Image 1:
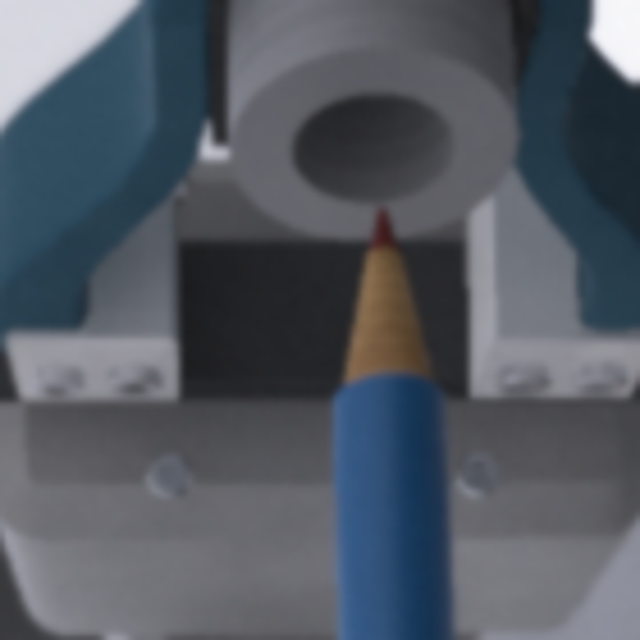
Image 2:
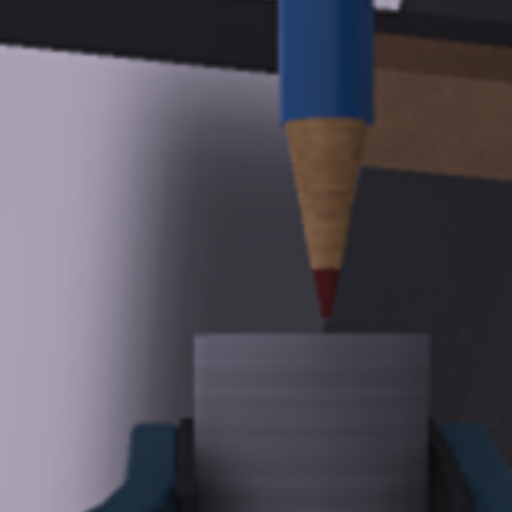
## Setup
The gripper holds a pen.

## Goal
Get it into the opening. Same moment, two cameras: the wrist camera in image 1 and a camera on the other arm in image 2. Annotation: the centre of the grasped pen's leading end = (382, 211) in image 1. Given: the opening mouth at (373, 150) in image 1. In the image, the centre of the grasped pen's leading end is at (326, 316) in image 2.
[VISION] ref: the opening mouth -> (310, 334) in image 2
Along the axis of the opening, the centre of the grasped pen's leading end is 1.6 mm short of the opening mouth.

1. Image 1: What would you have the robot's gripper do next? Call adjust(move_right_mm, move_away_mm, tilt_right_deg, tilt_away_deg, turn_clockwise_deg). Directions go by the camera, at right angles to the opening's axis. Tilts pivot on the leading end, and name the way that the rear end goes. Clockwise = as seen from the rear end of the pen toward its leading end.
adjust(-0.6, -5.1, 0, 0, 0)
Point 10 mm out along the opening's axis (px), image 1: (376, 263)
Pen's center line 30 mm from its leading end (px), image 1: (394, 560)
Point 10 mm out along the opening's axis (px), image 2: (310, 225)
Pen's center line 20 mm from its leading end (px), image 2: (326, 90)
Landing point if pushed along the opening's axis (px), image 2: (326, 334)
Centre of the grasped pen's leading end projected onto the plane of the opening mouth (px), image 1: (381, 193)
